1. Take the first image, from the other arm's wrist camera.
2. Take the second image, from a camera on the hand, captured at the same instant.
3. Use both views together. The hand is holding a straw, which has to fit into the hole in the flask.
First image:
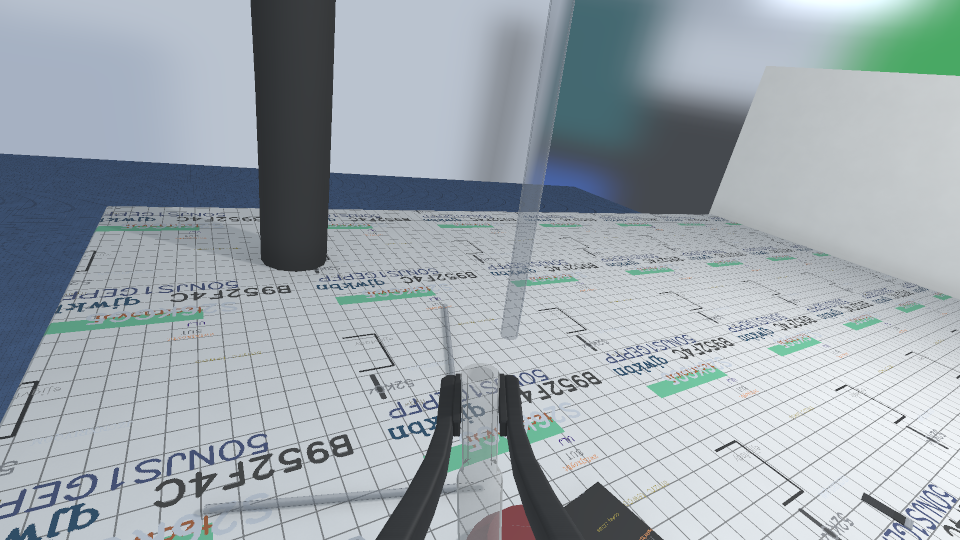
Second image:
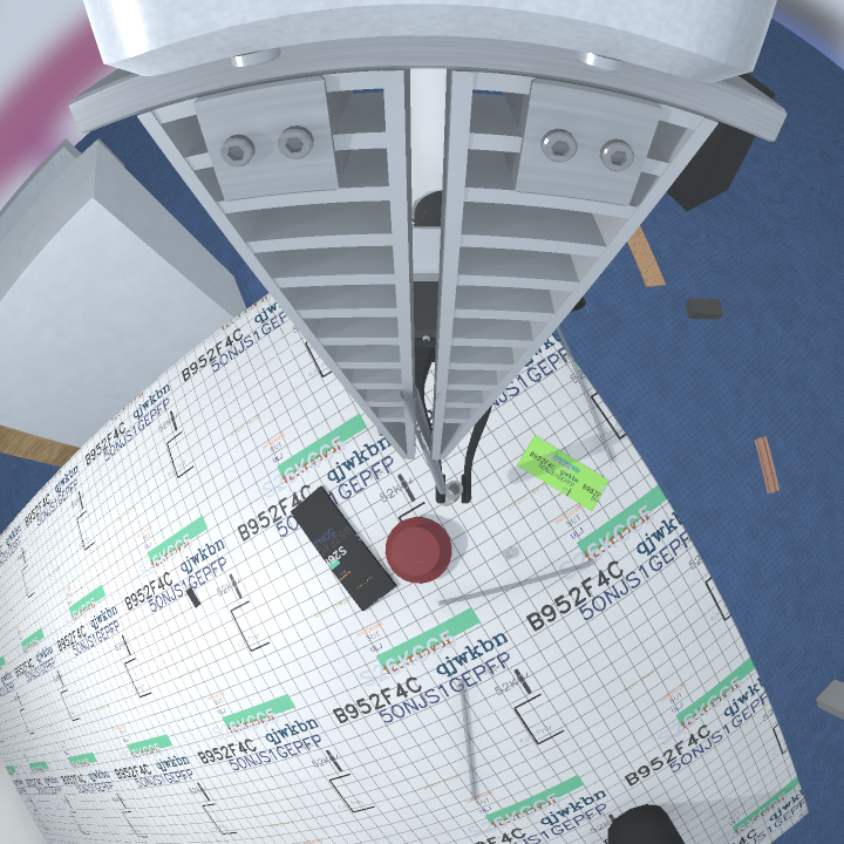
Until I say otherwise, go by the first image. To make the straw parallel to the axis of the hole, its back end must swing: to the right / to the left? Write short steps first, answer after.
Tip at (508, 334)
50 mm back along its center line: (541, 130)
If it were straight, that would be at (515, 126)
The difference has a component of 25.0 px to the right
At about 4.89 px/mm, that's 25.0 / 4.89 = 5.1 mm
Its back end leans asin(5.1 / 50) = 6° that way, so its tip points to the left
So: Left

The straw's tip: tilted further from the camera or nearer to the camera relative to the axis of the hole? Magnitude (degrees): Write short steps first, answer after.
If it were straight, the straw would be seen about 60° from end-on
It's seen about 55° from end-on
Its back end leans 60 - 55 = 5° nearer to the camera, so its tip points further from the camera
So: Further, 5°

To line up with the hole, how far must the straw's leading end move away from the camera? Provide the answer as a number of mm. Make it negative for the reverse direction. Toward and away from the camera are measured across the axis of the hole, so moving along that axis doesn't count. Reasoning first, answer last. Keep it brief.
Tip at (508, 334), hole at (480, 374)
Gap along the axis ≈ 10.6 mm
Pushed straight in, it lands at (507, 370)
Its miss has a component of 4.5 px further from the camera
Scale that way ≈ 2.28 px/mm
Offset = 4.5 / 2.28 = 2.0 mm
So: -2.0
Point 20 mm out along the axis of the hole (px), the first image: (480, 304)
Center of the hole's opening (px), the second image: (454, 488)
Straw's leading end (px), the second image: (442, 490)
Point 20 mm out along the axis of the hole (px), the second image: (457, 486)
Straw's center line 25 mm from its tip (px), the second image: (440, 482)
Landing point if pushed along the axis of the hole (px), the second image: (441, 491)

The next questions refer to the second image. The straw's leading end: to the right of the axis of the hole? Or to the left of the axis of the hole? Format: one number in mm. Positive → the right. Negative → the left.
-7.3

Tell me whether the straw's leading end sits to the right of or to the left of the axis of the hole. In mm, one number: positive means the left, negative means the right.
7.3
